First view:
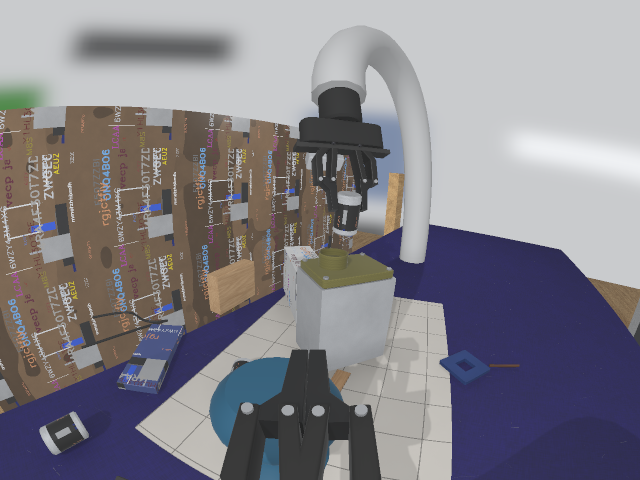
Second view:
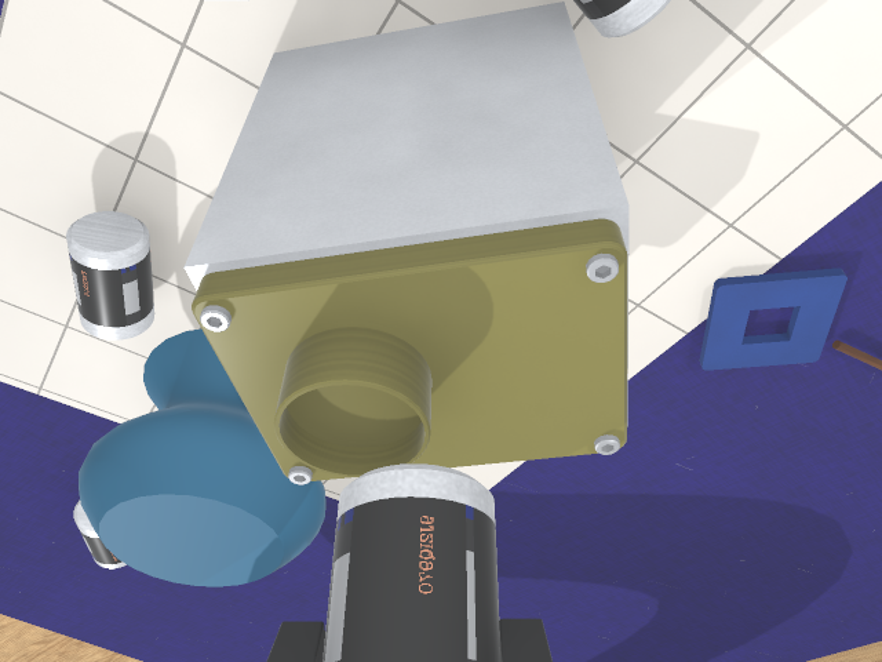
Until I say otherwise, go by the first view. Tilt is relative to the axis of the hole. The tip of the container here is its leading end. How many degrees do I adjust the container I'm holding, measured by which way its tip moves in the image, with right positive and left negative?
3°
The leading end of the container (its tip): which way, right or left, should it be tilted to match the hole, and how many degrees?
Right, 3°
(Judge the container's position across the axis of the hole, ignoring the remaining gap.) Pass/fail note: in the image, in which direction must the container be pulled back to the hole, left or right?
Left
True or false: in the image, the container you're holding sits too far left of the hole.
False
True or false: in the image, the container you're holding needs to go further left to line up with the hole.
True
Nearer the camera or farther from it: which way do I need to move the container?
Nearer the camera.
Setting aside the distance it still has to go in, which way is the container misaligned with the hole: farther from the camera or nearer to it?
Farther
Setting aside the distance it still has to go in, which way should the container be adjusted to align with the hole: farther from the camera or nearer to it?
Nearer
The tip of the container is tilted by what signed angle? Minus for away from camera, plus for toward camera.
-8°
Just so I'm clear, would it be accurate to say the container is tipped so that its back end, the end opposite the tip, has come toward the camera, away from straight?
Yes
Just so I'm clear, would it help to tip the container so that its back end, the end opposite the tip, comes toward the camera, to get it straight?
No
